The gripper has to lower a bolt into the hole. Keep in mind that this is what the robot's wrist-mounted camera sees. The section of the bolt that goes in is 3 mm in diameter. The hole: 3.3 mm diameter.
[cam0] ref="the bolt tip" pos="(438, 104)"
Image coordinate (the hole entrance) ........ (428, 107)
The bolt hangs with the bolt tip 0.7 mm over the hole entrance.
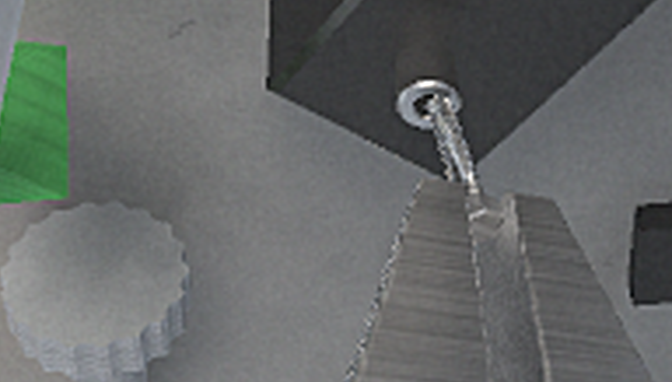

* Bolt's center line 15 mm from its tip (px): (471, 201)
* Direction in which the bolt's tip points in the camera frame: [-0.10, -0.76, 0.64]
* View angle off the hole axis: 42°
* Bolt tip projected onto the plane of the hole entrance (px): (437, 100)
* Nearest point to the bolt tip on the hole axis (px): (429, 111)
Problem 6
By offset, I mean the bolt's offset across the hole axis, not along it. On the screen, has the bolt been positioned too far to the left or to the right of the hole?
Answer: It has been positioned too far to the right.
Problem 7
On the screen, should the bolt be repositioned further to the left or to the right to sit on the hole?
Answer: It should be repositioned further to the left.
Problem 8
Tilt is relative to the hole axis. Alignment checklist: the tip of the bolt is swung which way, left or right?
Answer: left
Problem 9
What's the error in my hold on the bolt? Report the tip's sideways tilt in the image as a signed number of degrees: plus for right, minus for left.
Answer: -9°
